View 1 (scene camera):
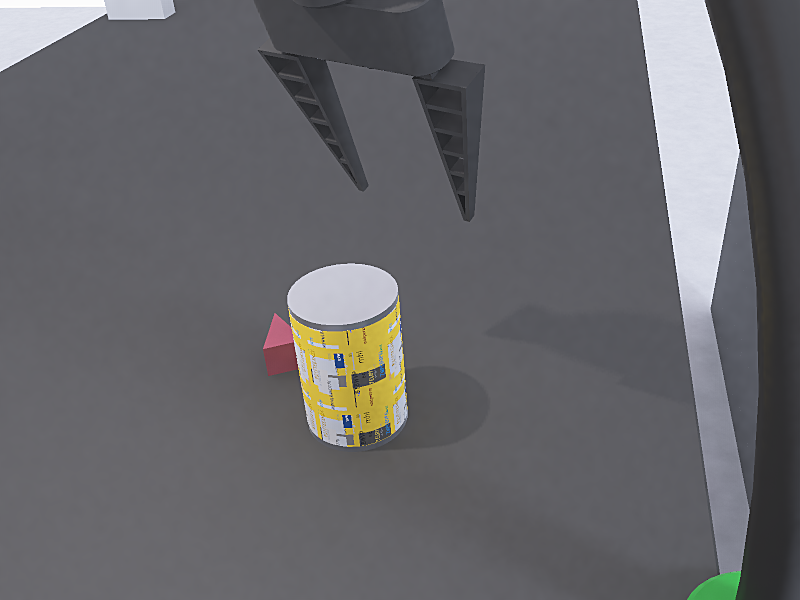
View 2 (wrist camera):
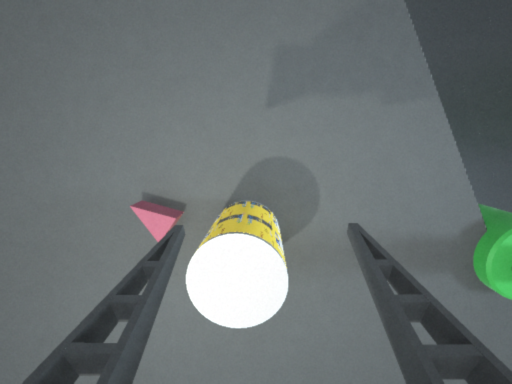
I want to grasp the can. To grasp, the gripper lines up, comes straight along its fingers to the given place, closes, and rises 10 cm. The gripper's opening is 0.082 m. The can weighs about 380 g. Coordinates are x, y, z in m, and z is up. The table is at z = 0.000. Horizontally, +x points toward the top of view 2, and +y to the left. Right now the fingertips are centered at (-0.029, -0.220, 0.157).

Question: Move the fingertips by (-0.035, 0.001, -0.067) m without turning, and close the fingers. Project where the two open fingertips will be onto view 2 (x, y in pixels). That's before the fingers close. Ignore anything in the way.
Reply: (211, 244) and (315, 244)

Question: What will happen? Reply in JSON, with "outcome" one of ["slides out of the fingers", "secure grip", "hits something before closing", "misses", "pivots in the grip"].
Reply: {"outcome": "hits something before closing"}

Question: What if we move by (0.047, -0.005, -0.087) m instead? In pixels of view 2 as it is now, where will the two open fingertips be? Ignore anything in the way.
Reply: (220, 138) and (322, 136)

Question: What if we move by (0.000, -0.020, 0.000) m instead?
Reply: (222, 230) and (387, 228)

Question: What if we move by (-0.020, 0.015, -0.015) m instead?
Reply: (168, 253) and (310, 252)

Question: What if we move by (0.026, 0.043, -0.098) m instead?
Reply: (168, 163) and (262, 162)

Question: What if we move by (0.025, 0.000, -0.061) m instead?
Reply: (208, 169) and (322, 167)

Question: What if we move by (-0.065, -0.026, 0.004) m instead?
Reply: (235, 349) and (391, 350)

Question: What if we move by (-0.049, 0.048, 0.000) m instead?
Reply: (102, 315) and (251, 315)

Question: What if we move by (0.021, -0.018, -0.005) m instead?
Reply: (220, 188) and (384, 185)
